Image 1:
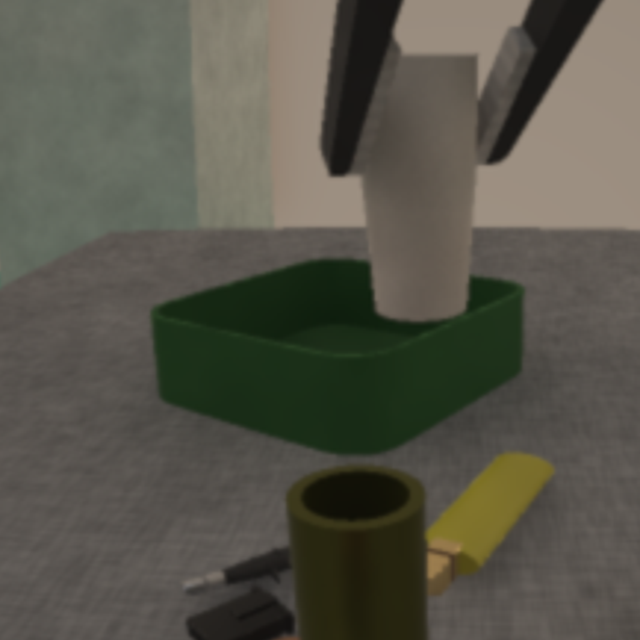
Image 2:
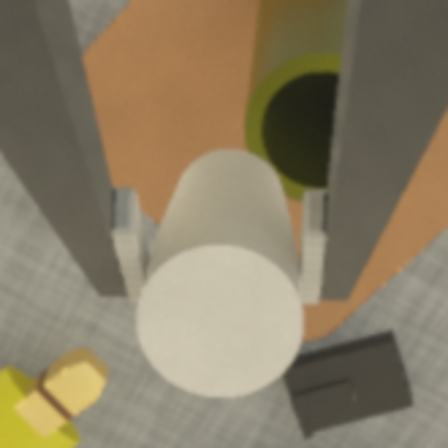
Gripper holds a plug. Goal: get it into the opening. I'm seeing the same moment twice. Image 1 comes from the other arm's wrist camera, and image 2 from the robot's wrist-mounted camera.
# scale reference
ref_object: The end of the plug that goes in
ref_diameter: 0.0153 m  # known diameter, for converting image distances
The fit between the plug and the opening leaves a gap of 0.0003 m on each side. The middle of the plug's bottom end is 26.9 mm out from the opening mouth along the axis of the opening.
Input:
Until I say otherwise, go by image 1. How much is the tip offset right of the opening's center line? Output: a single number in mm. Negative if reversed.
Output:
+10
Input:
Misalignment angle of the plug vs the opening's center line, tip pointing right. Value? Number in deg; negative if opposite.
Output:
+1
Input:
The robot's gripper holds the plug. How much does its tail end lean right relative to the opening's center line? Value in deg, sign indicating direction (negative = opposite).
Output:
-1
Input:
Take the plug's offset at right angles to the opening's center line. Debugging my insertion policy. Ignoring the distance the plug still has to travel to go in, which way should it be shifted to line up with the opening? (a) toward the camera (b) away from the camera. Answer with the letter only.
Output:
a
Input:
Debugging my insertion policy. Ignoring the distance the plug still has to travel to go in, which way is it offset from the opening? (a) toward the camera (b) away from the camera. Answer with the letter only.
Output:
b
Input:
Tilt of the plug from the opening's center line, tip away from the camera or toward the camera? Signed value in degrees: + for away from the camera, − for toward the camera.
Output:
+1
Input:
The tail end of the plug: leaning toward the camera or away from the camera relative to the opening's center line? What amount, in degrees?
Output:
Toward, 1 deg
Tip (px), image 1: [421, 307]
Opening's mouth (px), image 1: [355, 494]
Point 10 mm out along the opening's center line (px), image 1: [352, 431]
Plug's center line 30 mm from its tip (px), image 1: [417, 89]
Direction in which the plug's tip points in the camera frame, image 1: [0.01, 0.95, 0.32]
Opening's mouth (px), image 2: [321, 131]
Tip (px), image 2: [230, 201]
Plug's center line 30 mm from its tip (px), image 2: [221, 304]
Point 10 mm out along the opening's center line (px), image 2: [322, 156]
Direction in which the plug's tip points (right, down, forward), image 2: [0.02, -0.50, 0.86]
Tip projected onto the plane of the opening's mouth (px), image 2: [239, 127]
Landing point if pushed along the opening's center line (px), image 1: [423, 481]
